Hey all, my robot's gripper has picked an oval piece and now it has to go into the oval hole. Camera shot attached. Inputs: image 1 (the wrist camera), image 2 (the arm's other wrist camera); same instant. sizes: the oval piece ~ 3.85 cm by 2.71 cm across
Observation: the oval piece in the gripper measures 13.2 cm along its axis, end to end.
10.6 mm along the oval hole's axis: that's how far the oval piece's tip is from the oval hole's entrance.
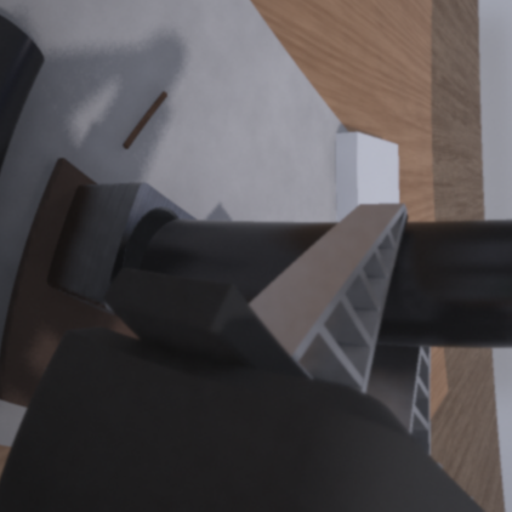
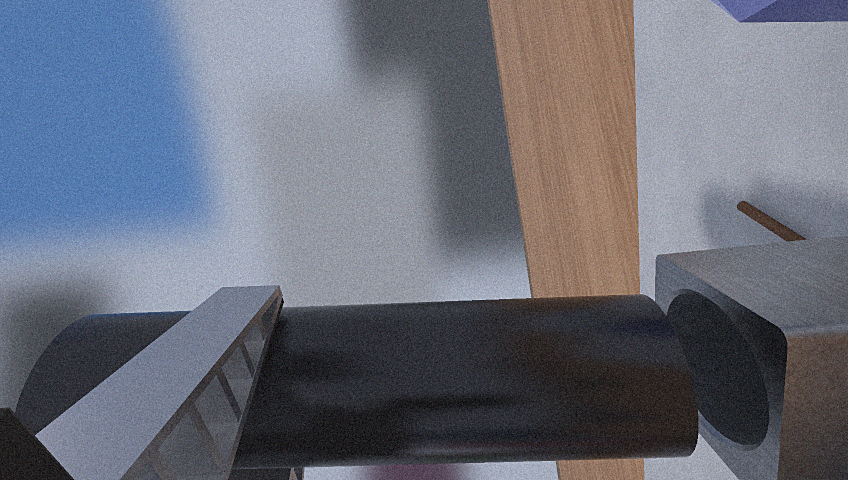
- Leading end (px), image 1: [171, 264]
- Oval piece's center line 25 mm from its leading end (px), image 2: [543, 372]

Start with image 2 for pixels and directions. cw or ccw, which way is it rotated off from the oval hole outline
cw

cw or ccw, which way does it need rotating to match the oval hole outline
ccw
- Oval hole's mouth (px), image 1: [156, 261]
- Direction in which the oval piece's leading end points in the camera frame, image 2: [1.00, -0.04, -0.03]
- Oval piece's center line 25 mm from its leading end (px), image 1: [217, 269]
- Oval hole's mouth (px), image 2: [704, 363]

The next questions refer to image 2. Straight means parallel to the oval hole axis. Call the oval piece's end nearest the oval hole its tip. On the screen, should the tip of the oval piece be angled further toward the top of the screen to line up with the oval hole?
Yes
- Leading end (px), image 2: [657, 368]
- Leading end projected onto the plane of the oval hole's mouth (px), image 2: [705, 363]
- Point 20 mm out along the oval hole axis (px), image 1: [186, 265]
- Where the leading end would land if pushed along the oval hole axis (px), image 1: [156, 261]
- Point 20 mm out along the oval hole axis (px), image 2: [614, 371]
